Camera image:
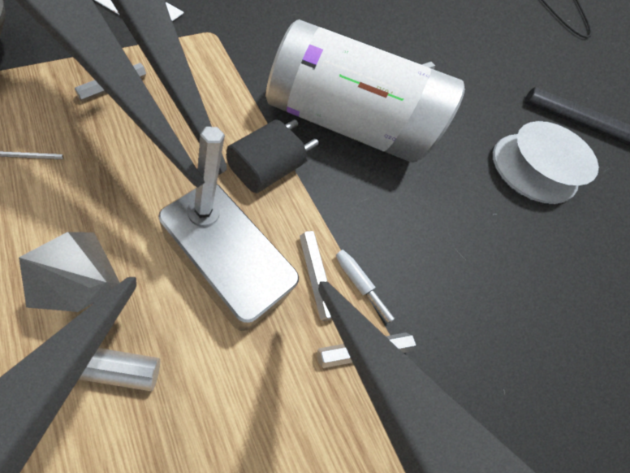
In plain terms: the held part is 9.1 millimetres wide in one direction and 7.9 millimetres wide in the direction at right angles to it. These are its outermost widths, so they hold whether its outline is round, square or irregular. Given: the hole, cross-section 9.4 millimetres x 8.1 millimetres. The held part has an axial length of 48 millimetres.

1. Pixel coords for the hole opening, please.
[203, 210]
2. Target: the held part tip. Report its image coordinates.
[203, 208]
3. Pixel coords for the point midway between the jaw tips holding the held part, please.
[212, 178]
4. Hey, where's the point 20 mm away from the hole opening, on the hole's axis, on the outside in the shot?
[203, 187]
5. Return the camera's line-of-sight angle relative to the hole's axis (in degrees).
30°
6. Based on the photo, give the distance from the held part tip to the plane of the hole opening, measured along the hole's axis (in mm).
2 mm
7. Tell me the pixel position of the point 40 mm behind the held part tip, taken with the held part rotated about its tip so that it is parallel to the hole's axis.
[201, 153]
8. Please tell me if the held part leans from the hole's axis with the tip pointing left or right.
Left
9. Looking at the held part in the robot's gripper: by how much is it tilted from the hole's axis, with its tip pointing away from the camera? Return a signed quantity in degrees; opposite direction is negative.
-3
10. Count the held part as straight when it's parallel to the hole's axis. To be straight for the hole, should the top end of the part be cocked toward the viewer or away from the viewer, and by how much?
Toward the viewer, 3°
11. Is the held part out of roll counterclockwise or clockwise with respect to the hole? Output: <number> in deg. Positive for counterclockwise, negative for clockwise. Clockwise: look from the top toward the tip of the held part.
-1
